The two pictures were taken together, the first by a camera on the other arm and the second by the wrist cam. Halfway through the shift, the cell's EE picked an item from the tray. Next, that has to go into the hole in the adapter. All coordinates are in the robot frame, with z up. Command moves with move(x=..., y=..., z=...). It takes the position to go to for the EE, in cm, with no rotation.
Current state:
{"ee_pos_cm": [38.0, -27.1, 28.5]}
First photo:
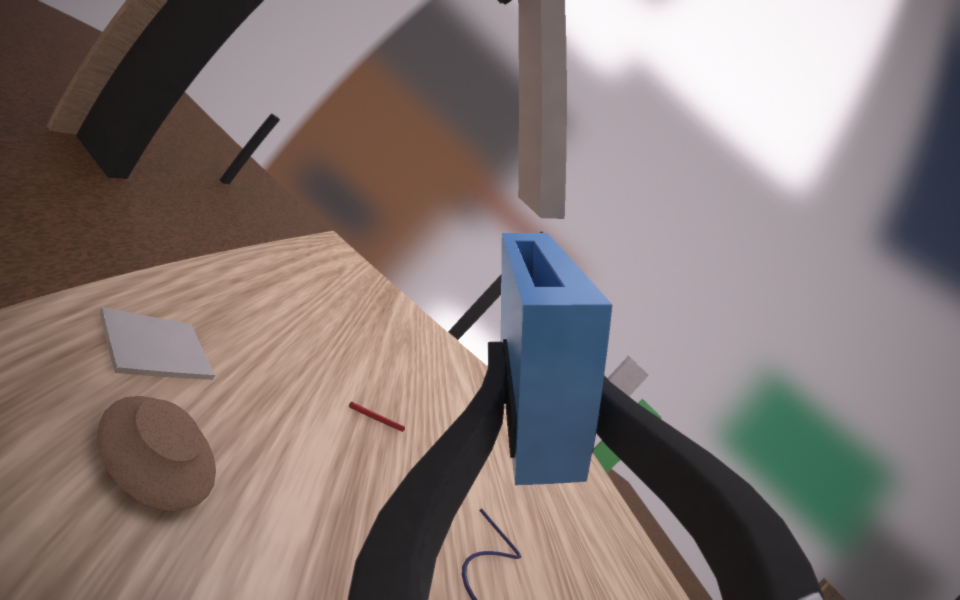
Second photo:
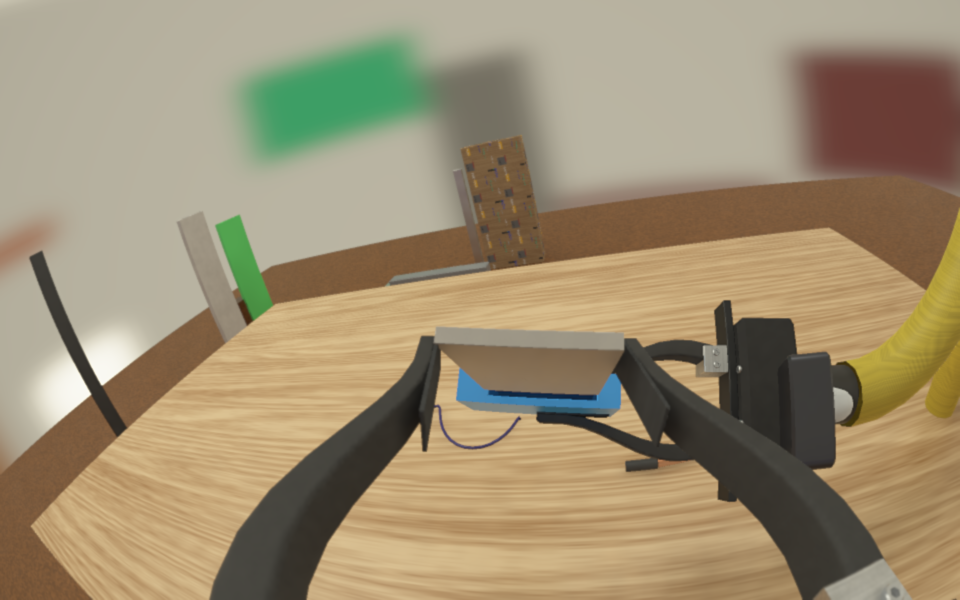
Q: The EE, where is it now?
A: [38.0, -27.1, 28.5]
